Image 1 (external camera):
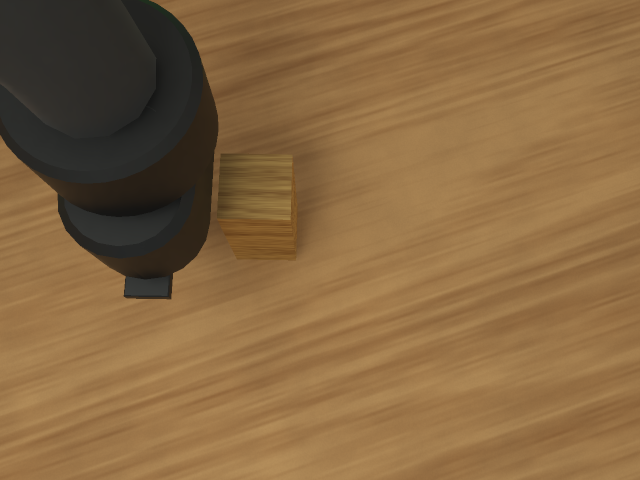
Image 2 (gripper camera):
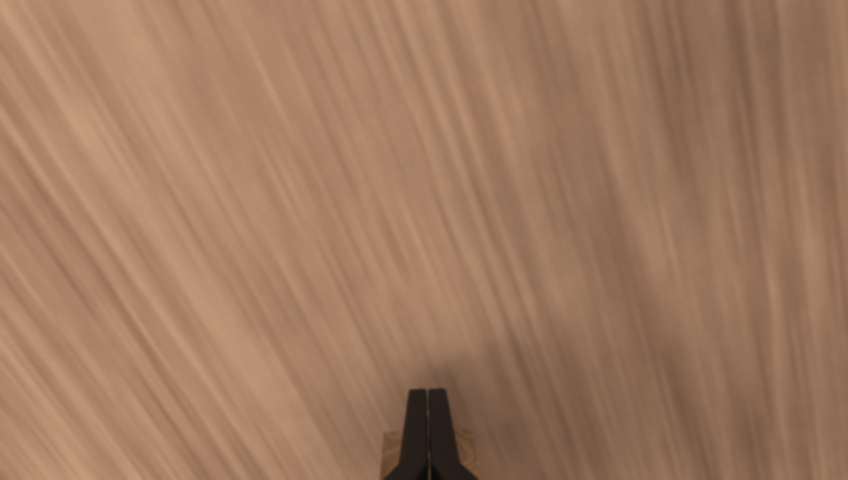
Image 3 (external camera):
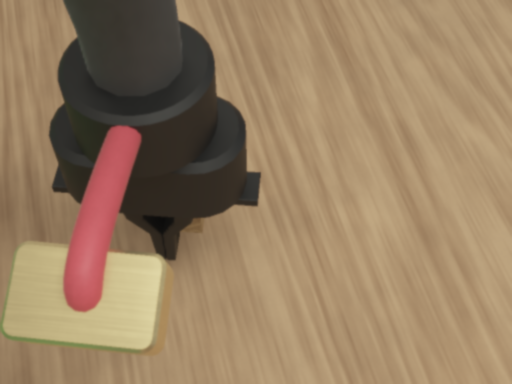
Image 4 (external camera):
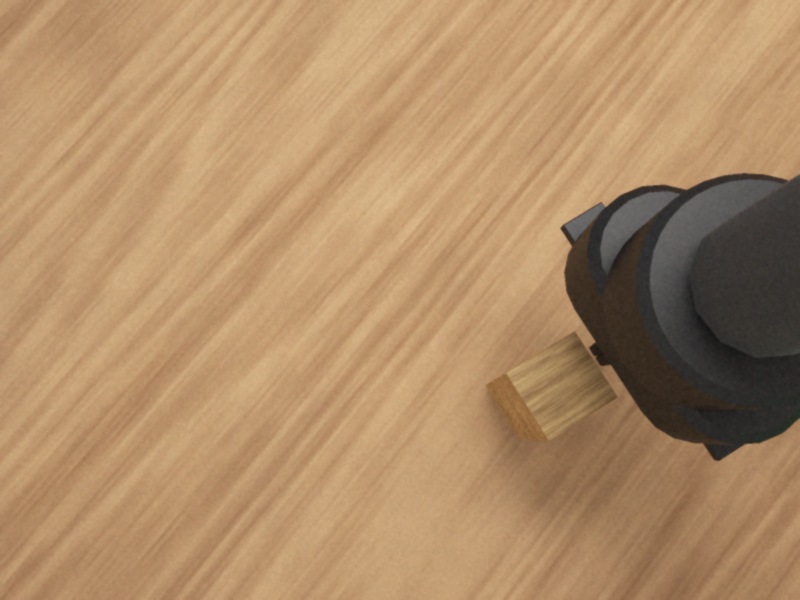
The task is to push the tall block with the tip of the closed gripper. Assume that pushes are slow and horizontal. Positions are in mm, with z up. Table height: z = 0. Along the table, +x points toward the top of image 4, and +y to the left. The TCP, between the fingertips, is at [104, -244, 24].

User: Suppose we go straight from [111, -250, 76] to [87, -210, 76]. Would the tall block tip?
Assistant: Yes
